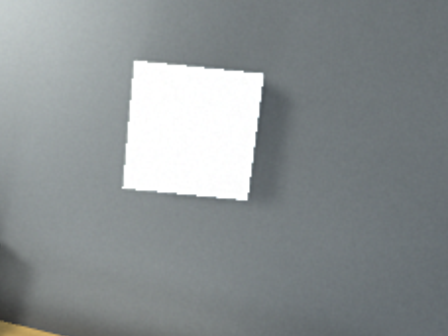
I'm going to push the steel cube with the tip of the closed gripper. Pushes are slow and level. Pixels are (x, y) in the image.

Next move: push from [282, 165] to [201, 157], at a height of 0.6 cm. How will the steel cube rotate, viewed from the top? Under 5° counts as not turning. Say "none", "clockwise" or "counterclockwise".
clockwise

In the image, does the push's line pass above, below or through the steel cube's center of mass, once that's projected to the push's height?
Below it

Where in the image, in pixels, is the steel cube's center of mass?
[189, 125]
